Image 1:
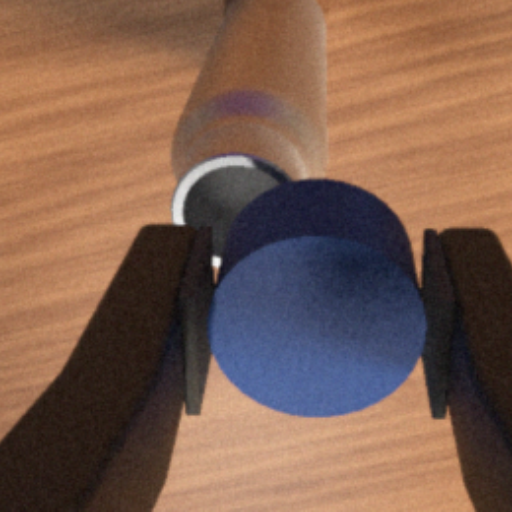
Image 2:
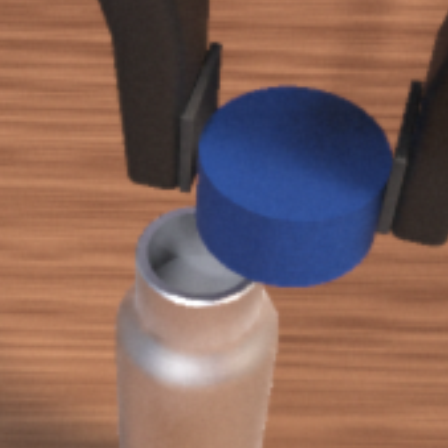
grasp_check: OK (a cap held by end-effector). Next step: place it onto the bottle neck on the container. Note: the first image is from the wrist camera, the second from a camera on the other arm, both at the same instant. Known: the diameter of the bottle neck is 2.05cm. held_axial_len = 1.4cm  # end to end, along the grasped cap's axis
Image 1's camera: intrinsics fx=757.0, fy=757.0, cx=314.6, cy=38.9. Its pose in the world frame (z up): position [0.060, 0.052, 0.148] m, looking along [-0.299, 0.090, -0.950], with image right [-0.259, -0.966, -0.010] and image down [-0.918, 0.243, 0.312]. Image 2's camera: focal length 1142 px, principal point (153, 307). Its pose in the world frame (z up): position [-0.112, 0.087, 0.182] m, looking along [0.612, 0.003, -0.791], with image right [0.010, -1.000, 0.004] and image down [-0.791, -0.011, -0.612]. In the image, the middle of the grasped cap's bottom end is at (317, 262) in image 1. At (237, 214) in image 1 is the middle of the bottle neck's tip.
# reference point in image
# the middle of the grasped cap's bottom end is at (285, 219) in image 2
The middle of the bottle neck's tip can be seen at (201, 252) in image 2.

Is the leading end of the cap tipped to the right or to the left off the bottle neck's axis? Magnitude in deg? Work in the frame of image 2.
0 degrees

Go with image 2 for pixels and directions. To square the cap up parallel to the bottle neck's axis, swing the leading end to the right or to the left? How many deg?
0 degrees

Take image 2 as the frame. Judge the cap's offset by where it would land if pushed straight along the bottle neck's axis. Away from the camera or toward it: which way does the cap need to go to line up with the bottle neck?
away
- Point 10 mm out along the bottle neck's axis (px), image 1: (229, 252)
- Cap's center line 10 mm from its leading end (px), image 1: (316, 309)
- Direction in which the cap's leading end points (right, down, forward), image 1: [0.01, -0.31, 0.95]
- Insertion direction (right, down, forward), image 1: [0.01, -0.31, 0.95]
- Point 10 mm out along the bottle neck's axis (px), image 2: (203, 208)
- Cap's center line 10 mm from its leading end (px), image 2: (292, 170)
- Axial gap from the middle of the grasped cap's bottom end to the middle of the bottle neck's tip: 12 mm
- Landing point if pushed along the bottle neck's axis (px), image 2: (278, 270)
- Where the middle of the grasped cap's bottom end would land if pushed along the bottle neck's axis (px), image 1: (318, 216)

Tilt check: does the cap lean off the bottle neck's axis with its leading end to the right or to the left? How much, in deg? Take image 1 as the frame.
0 degrees
